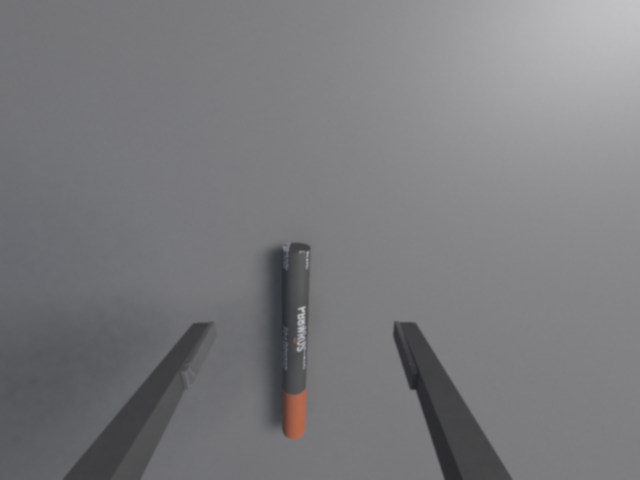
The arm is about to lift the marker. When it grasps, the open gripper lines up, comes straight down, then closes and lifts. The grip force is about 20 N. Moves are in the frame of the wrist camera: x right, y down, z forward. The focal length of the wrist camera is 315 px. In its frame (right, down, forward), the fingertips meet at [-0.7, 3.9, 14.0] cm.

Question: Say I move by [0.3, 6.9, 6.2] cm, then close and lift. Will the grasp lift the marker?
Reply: No

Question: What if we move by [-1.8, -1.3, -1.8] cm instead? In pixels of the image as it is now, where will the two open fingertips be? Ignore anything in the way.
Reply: [153, 307] and [356, 306]

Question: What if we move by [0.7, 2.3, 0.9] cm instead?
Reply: [236, 370] and [402, 371]

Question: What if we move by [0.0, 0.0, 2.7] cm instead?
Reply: [232, 314] and [381, 314]
